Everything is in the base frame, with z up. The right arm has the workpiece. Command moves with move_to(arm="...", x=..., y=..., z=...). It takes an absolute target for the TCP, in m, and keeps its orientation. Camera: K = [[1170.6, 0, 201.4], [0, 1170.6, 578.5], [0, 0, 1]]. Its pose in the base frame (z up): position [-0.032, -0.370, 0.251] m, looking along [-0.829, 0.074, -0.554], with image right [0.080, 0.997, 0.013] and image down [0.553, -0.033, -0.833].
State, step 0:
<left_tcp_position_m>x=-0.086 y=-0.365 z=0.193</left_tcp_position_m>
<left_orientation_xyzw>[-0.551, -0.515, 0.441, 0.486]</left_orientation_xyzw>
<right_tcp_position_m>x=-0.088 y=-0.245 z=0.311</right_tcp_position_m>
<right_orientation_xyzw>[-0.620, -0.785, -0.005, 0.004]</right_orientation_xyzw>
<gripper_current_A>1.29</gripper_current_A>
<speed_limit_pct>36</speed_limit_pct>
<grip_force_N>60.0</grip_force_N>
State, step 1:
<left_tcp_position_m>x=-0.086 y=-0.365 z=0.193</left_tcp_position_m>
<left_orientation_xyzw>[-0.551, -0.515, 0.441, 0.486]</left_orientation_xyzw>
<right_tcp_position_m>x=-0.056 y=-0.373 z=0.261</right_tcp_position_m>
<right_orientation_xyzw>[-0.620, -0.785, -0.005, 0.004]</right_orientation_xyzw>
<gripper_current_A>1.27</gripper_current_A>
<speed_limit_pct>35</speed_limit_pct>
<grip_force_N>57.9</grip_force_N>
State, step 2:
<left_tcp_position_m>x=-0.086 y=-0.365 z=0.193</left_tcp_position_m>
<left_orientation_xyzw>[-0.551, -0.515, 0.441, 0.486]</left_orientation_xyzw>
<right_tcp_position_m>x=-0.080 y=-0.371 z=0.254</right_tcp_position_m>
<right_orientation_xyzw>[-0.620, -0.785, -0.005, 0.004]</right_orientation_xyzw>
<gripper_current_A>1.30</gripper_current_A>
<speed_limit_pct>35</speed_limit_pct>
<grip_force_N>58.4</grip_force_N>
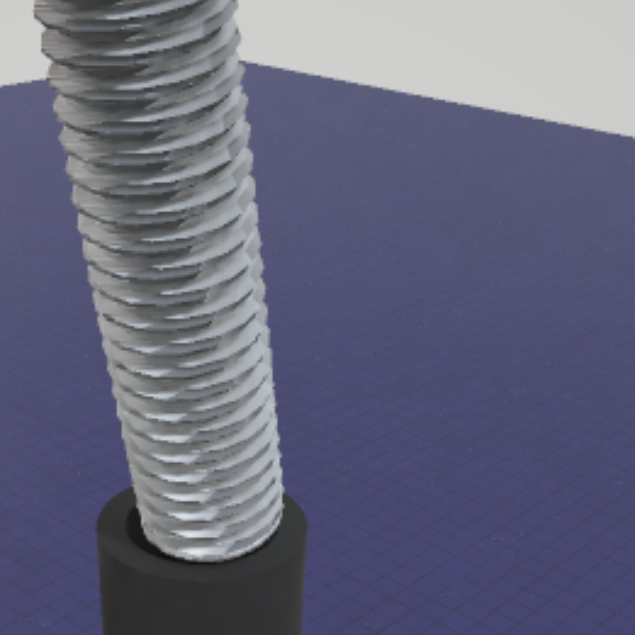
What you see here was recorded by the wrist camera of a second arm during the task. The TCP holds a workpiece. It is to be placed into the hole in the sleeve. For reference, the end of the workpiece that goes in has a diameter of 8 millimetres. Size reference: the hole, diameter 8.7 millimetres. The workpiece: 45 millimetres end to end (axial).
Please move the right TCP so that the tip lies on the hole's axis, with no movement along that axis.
move_to(arm="right", x=-0.082, y=-0.371, z=0.254)

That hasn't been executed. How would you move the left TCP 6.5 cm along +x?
move_to(arm="left", x=-0.021, y=-0.365, z=0.193)

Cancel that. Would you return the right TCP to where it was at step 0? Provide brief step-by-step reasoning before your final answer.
Now at x=-0.080 y=-0.371 z=0.254
Move by x=-0.008 y=0.126 z=0.057
x: -0.080 - 0.008 = -0.088
y: -0.371 + 0.126 = -0.245
z: 0.254 + 0.057 = 0.311
So: move_to(arm="right", x=-0.088, y=-0.245, z=0.311)
